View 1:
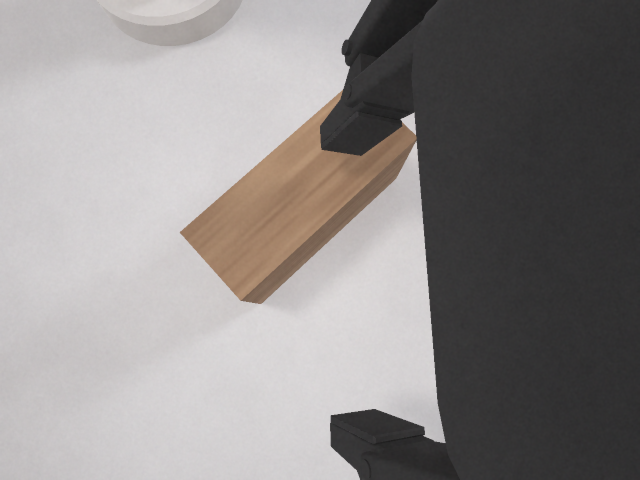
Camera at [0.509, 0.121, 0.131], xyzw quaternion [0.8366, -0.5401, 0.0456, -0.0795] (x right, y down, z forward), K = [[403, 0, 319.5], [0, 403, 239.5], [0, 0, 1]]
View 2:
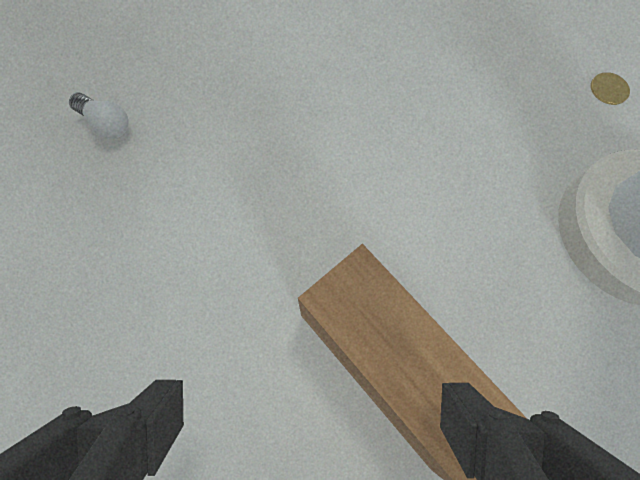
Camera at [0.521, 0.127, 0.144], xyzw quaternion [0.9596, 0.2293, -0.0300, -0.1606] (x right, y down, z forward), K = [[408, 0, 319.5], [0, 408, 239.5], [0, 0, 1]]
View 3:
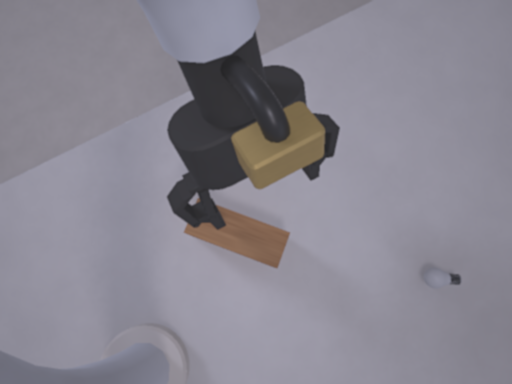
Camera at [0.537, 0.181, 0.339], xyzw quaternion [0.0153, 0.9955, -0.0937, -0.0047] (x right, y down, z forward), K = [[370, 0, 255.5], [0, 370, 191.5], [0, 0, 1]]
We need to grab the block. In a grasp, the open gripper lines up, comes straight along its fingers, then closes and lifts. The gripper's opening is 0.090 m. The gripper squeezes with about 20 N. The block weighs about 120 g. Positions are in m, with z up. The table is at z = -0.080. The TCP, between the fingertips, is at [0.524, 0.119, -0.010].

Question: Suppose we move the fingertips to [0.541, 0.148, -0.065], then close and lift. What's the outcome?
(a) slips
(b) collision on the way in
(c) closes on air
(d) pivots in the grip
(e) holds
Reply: b
